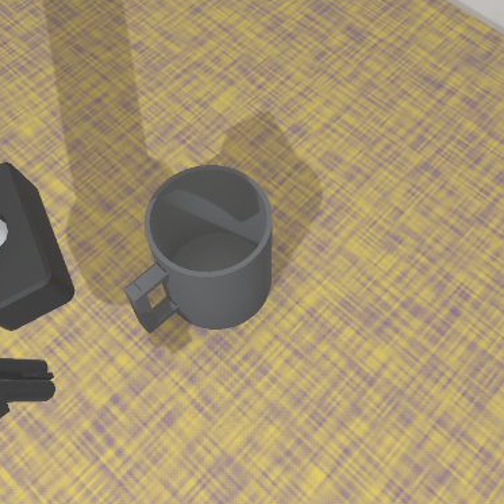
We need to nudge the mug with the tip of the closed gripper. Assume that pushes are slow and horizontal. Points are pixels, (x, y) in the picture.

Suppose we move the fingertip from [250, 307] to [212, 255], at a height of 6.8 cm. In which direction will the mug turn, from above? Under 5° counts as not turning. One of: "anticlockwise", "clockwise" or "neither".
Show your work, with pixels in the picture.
In the picture, it goes mostly up.
The center of mass is at [208, 260]. Projected to the push's height, it's at [205, 243].
The push's line passes through the center of mass.
Pushing up, through the center of mass, slides it with almost no turn.
Answer: neither
